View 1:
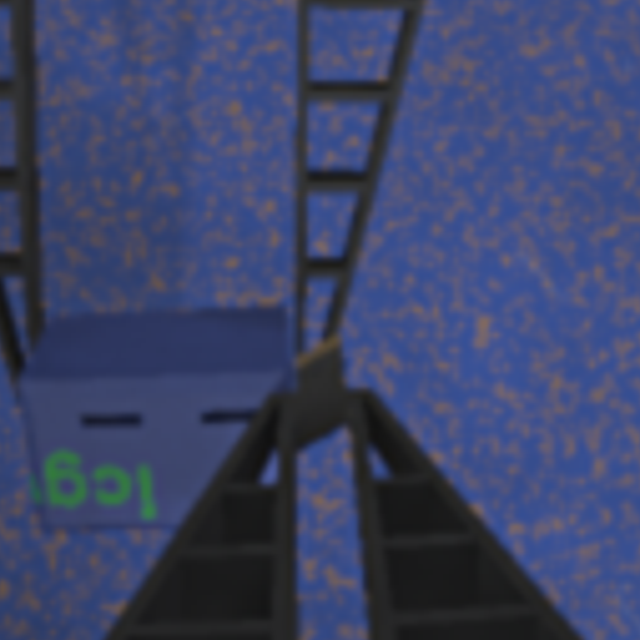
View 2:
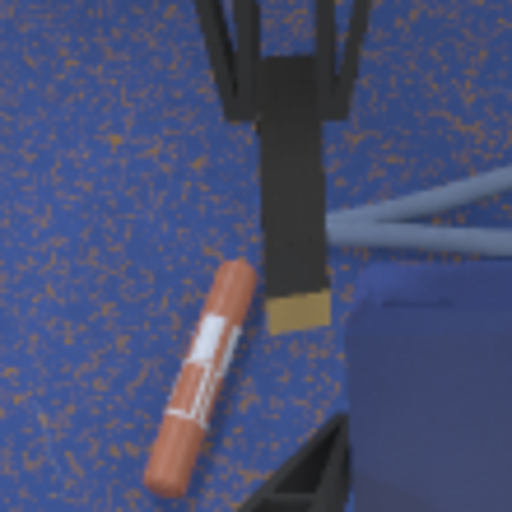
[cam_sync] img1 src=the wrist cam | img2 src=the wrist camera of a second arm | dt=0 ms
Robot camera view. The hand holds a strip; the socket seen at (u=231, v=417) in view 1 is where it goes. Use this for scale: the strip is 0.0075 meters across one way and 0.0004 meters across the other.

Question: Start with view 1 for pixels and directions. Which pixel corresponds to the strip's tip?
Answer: [317, 347]
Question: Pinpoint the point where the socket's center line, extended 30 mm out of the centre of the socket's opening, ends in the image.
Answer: [220, 516]
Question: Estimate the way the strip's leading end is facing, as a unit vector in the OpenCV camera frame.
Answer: [-0.03, -0.24, 0.97]
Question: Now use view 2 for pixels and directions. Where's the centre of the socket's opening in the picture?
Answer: [417, 301]
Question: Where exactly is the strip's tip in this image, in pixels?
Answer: [299, 329]
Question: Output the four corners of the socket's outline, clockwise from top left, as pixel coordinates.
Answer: [381, 299], [454, 298], [454, 302], [380, 304]
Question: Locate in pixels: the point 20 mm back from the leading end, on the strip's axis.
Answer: [291, 151]
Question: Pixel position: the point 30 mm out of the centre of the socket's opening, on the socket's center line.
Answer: [413, 47]
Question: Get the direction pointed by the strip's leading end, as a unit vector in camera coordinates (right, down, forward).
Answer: [0.00, 0.97, 0.25]
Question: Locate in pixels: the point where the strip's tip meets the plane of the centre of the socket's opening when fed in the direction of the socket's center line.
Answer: [300, 330]
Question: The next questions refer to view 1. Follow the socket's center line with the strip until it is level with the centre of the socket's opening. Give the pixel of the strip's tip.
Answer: [317, 346]
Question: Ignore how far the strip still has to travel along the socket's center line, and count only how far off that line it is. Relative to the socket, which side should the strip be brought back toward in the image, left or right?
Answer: Left
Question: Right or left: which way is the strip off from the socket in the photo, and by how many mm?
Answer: Right, 12.0 mm
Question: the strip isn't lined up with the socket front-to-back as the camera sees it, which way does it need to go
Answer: back, away from the camera
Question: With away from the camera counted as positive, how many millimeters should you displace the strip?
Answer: 11.4 mm
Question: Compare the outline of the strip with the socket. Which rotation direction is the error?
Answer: Counterclockwise
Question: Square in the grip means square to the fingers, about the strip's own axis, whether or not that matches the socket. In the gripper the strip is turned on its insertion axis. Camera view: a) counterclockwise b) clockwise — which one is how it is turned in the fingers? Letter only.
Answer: a
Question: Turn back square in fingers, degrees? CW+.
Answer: +28°
